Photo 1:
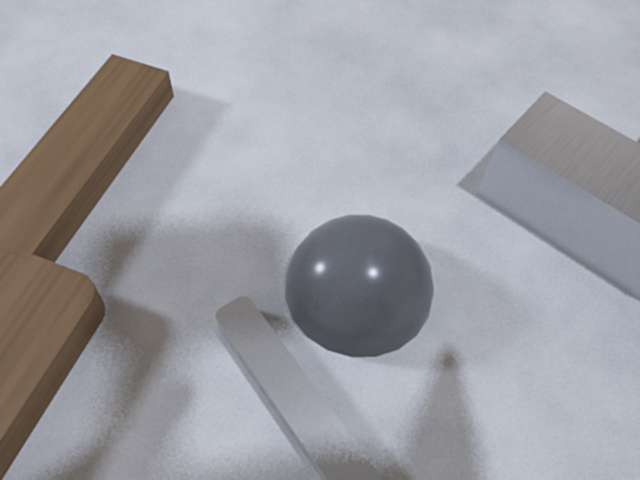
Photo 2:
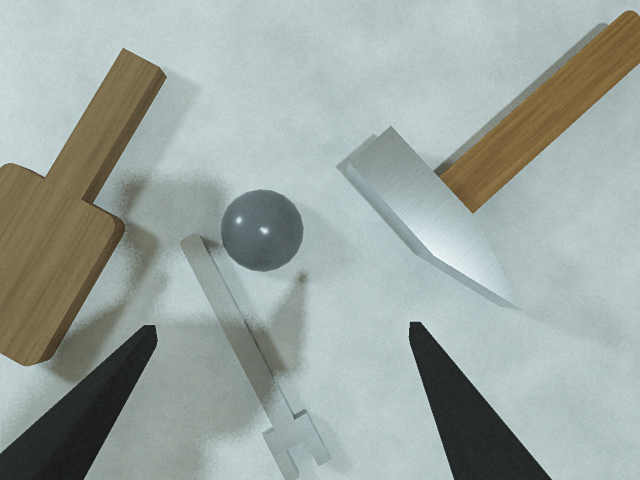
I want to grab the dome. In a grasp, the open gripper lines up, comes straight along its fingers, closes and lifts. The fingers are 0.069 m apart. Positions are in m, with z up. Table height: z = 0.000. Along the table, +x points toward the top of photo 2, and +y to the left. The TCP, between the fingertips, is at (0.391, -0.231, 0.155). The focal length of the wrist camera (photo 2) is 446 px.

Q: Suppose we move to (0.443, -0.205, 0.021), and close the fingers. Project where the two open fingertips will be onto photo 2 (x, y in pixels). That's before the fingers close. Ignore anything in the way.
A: (198, 214) and (317, 213)

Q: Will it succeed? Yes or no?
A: No
